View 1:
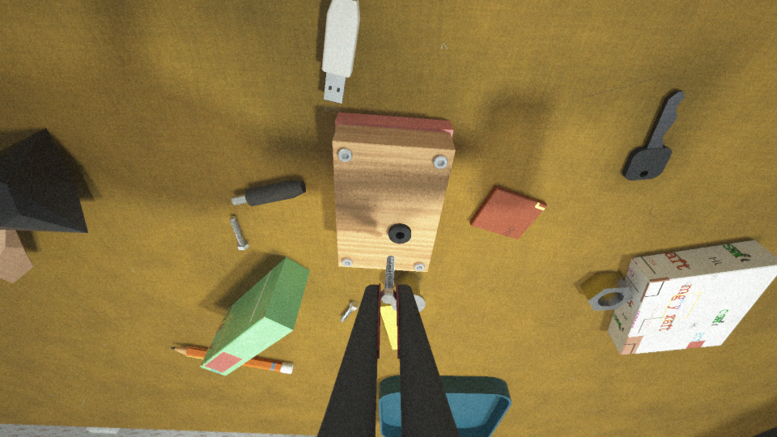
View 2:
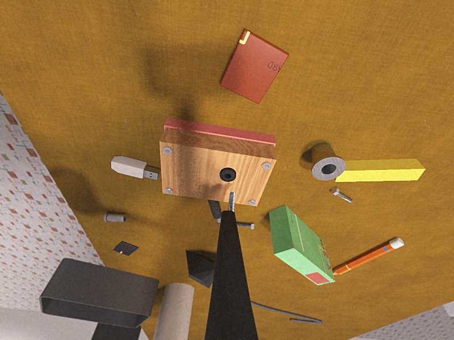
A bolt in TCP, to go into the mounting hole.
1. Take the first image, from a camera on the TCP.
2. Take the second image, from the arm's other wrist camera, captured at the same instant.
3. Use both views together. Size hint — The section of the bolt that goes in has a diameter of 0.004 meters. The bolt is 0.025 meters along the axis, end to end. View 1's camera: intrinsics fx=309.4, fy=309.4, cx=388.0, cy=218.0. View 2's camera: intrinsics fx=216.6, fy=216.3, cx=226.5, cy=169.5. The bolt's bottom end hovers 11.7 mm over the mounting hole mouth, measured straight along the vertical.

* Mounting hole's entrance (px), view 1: (399, 235)
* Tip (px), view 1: (390, 258)
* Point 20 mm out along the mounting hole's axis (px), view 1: (400, 265)
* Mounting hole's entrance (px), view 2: (227, 176)
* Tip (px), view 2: (232, 193)
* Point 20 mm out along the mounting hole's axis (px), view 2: (226, 198)
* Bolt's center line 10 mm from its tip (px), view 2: (231, 205)
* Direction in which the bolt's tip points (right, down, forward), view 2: [0.11, -0.69, 0.71]
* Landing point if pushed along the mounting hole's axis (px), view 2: (233, 181)
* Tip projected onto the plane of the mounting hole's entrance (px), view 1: (391, 241)
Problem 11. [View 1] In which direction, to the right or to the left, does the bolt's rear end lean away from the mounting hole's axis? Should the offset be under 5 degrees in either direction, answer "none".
none
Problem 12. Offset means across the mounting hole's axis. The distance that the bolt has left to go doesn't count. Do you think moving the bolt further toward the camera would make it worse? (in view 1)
No
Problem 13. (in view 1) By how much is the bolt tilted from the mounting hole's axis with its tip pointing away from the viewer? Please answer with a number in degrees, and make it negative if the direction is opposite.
+4
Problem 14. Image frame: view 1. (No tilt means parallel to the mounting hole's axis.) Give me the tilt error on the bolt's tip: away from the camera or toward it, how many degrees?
Away from the camera, 4°
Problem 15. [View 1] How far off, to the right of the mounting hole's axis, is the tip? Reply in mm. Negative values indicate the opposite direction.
-4
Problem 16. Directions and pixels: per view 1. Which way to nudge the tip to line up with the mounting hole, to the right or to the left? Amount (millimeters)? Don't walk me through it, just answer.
4 mm right
